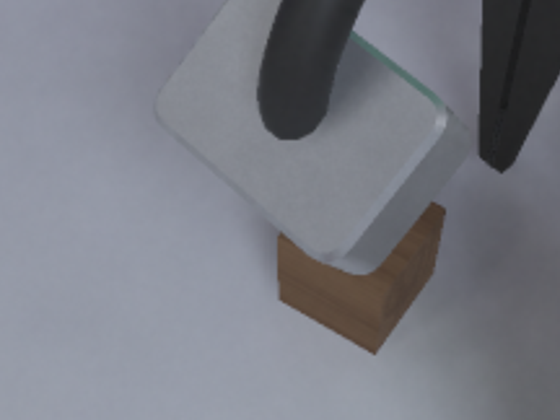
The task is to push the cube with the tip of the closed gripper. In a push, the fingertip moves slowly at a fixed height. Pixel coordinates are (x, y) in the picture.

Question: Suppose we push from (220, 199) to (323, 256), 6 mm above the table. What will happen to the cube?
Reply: It slides along with almost no turn.
